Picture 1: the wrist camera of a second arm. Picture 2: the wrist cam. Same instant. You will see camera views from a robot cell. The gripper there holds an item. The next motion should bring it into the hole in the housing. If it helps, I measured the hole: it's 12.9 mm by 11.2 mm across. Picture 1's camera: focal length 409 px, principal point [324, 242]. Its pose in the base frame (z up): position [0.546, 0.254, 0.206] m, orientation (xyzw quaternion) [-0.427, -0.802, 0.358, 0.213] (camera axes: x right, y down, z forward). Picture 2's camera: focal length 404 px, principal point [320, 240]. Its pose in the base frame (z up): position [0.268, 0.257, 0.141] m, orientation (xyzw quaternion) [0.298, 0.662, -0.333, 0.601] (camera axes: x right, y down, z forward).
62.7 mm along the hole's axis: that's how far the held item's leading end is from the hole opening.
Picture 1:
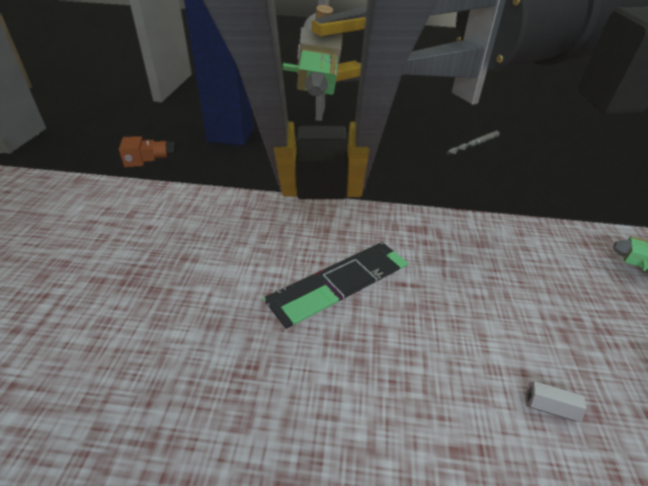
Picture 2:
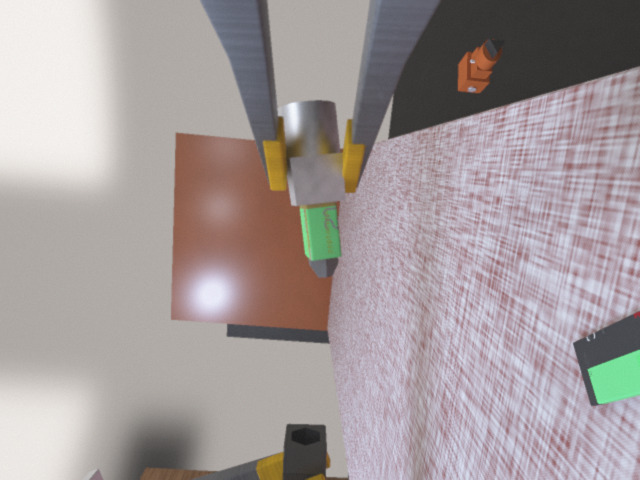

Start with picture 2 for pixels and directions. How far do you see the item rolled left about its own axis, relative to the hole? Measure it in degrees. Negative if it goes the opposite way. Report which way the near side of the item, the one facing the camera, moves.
-8

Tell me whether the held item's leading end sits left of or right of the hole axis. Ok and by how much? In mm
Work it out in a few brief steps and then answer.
Tip at [325, 276], hole at [305, 436]
Gap along the axis ≈ 62.7 mm
Pushed straight in, it lands at [319, 431]
Its miss has a component of 13.5 px right
Scale that way ≈ 2.53 px/mm
Offset = 13.5 / 2.53 = 5.3 mm
Final answer: 5.3 mm right

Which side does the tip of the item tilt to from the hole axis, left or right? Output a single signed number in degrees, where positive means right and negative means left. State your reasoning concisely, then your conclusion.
Tip at [325, 276]
50 mm back along its center line: [310, 145]
If it were straight, that would be at [329, 145]
The difference has a component of 19.4 px left
At about 2.65 px/mm, that's 19.4 / 2.65 = 7.3 mm
Its back end leans asin(7.3 / 50) = 8° that way, so its tip points right
Final answer: 8

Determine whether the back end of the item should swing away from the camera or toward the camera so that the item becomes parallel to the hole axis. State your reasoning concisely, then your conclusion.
If it were straight, the item would be seen about 81° from end-on
It's seen about 78° from end-on
Its back end leans 81 - 78 = 3° toward the camera, so its tip points away from the camera
Final answer: away

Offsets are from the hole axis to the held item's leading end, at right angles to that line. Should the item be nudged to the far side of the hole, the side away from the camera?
No
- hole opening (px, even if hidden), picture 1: [322, 145]
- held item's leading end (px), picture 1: [315, 91]
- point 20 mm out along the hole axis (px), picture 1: [322, 121]
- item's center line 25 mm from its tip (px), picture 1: [318, 65]
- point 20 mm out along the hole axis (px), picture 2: [307, 386]
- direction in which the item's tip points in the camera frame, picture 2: [0.11, 0.99, 0.11]
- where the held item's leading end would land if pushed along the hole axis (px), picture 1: [313, 157]

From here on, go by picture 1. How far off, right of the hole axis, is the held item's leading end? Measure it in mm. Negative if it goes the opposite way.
-3.4

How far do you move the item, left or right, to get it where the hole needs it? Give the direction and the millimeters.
3.4 mm right
